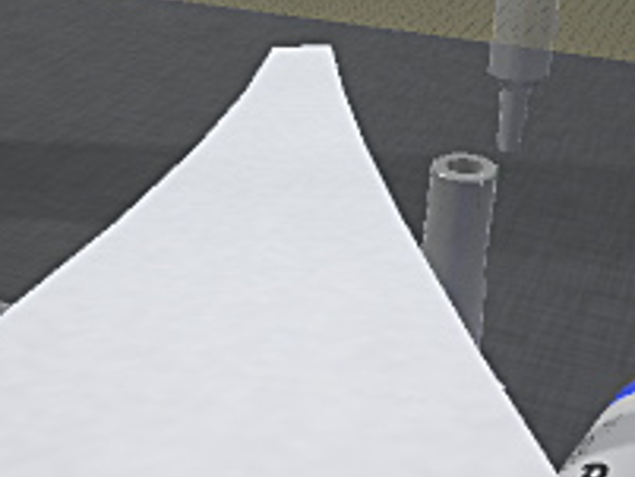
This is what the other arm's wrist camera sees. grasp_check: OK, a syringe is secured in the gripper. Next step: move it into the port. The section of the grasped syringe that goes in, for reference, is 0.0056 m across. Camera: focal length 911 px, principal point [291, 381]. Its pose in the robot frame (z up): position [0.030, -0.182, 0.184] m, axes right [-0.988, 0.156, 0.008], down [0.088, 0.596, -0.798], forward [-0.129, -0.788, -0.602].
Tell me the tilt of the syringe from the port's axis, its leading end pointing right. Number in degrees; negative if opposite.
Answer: 1
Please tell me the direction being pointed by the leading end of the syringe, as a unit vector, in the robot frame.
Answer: [-0.01, 0.04, -1.00]
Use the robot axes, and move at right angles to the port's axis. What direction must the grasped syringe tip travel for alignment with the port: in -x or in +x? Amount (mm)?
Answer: +x, 9.0 mm
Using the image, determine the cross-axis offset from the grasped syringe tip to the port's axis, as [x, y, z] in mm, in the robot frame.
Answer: [9.0, 0.3, 0.0]
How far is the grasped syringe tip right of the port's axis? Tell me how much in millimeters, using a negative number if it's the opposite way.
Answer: 8.2
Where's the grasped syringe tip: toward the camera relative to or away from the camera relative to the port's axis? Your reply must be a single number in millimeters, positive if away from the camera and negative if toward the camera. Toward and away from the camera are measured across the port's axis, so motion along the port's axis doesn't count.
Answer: 3.6
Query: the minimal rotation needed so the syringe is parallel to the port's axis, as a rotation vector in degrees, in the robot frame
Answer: [-2, -1, 0]
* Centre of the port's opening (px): [465, 166]
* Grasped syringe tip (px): [508, 147]
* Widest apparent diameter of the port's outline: 38 px
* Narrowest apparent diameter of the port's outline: 15 px
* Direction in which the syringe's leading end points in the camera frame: [0.01, 0.82, 0.57]
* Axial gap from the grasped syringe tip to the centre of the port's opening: 3.4 mm
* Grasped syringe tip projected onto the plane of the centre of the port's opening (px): [505, 163]
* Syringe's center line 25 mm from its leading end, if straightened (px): [528, 22]
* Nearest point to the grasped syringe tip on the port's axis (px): [467, 150]
